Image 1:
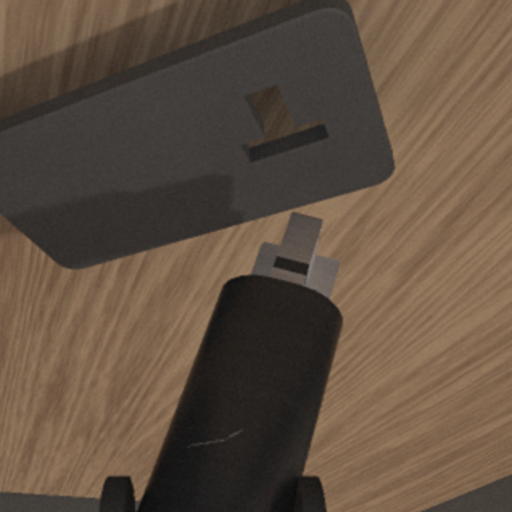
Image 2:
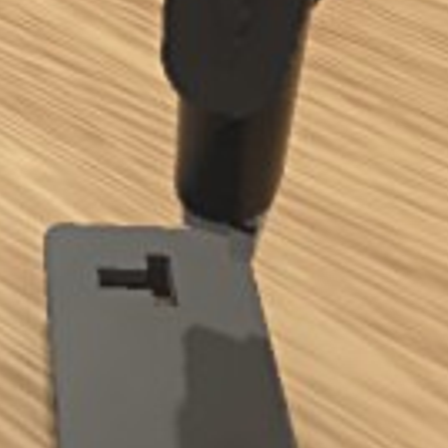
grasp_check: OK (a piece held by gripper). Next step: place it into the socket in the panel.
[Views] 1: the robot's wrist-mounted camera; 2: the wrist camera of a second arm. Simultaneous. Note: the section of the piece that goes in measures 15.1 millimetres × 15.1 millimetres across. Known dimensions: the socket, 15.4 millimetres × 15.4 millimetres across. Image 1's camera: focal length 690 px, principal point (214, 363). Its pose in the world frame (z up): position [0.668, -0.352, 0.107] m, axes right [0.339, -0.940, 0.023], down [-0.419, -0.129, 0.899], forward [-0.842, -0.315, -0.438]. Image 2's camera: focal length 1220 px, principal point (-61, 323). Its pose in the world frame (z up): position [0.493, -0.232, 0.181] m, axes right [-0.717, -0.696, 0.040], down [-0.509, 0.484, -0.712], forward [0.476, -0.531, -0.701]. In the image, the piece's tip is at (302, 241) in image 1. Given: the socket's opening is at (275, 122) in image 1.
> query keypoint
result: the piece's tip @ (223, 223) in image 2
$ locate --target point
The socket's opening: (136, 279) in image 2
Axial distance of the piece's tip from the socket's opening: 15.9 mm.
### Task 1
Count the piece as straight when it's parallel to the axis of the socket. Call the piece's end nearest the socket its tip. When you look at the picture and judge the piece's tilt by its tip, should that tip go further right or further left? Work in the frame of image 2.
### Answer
The tip should go further left.
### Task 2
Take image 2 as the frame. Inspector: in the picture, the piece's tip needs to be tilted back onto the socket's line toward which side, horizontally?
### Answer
Left
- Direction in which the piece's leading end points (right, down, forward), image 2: [0.14, 0.48, 0.86]
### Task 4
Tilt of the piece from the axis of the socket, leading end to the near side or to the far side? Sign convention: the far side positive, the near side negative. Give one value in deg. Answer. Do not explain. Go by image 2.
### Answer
18
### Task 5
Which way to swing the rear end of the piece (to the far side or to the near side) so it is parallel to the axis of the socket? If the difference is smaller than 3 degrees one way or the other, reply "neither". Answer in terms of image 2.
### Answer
Far side
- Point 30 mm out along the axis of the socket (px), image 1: (287, 264)
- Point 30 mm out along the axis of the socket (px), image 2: (160, 158)
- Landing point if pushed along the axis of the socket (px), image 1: (296, 174)
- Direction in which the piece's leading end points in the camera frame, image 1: [0.30, -0.83, 0.46]
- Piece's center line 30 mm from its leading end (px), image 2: (234, 125)
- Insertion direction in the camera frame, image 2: [-0.04, 0.71, 0.70]
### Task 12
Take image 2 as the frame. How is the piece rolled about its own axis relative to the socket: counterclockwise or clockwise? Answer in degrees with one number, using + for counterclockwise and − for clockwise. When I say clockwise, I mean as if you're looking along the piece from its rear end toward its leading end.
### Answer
-24
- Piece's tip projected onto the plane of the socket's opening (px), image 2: (207, 284)
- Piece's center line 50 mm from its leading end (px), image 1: (221, 492)
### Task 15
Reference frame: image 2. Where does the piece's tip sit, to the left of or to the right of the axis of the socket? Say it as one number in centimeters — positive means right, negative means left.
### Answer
1.41
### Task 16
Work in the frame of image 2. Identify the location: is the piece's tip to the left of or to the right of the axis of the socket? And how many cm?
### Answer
Right, 1.41 cm
